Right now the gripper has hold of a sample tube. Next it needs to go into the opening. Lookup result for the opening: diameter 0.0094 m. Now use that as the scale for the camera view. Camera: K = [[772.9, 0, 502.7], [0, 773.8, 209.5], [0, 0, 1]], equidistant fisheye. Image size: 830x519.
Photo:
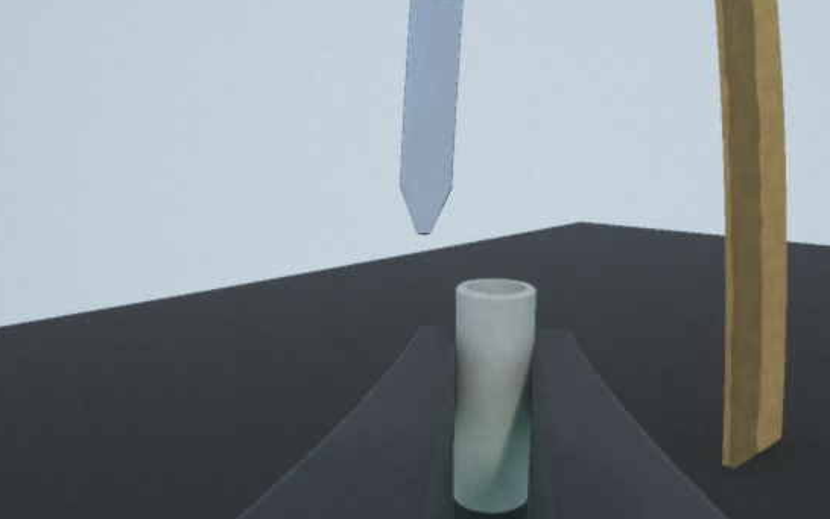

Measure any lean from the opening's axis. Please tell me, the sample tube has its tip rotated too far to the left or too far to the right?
Too far to the left.
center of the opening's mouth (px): [496, 286]
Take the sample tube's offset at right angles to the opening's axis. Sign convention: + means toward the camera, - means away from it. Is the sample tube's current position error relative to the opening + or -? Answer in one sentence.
The error is -.
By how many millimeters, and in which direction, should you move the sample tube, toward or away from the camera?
8.6 mm toward the camera
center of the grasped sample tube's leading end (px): [423, 233]
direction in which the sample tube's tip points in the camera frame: [-0.06, 0.99, 0.14]
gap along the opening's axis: 6.9 mm
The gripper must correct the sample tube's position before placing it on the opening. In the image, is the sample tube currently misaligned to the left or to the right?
To the left
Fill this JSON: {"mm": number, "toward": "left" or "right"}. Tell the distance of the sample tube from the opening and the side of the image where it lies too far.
{"mm": 12.1, "toward": "left"}
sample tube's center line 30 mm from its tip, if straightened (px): [427, 53]
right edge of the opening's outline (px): [525, 287]
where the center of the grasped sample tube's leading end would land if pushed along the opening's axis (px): [422, 274]
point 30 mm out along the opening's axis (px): [501, 96]
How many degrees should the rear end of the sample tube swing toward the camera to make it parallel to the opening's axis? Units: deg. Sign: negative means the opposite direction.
-1
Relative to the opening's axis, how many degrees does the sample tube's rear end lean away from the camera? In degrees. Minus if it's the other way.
-1
